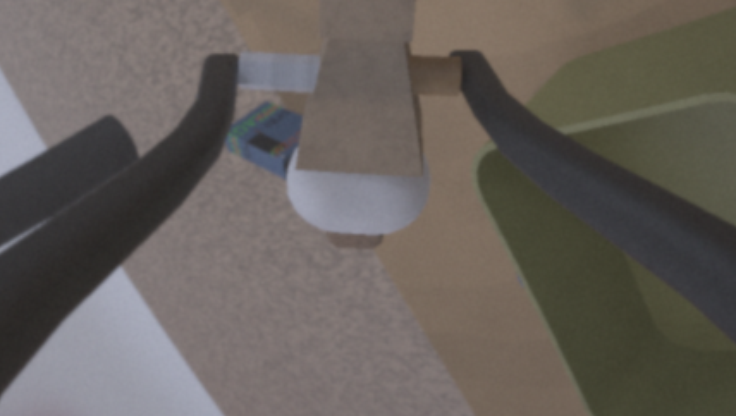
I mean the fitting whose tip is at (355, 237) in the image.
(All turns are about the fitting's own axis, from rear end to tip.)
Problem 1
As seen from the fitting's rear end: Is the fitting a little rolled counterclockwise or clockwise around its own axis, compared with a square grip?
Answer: Clockwise

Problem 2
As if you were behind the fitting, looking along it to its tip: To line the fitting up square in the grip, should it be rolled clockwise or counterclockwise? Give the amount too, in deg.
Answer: Counterclockwise, 7.7°

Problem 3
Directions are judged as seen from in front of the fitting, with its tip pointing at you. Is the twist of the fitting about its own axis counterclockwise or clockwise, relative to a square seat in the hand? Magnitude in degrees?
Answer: Counterclockwise, 7.7°
